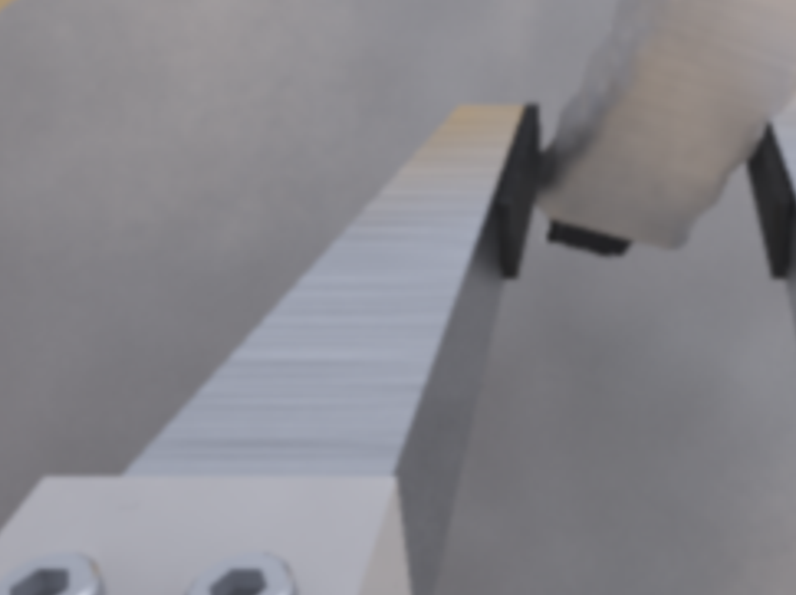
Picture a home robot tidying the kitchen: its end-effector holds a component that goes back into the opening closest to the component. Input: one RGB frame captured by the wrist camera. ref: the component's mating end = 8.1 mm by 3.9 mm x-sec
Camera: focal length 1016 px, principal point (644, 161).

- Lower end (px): (589, 235)
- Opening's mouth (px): (581, 233)
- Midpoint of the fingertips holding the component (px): (644, 136)
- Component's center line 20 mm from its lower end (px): (657, 127)
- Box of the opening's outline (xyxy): [543, 211, 617, 256]
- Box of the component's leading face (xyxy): [556, 214, 621, 257]
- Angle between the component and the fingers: 67°
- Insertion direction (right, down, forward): [-0.17, 0.64, 0.75]

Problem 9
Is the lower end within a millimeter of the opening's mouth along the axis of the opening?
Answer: No
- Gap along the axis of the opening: 12.1 mm
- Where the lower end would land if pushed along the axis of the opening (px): (577, 292)

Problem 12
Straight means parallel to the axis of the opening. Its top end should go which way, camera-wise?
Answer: Toward the camera.

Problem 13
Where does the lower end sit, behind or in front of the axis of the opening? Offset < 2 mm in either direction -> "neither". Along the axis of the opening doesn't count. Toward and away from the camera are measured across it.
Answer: In front

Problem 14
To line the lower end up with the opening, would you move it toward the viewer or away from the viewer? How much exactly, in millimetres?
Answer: 9.0 mm away

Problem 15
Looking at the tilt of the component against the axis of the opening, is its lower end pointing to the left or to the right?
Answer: Left

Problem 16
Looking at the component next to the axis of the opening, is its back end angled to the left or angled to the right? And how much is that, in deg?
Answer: 13° right

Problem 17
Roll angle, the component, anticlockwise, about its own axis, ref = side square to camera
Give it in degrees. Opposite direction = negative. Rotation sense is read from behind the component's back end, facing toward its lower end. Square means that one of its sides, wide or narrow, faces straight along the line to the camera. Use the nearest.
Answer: 22

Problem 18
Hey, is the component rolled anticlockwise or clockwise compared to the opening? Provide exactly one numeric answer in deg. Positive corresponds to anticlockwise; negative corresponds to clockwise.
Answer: 10

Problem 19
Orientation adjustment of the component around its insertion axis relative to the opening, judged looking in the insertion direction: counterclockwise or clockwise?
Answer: clockwise
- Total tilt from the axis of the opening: 13°
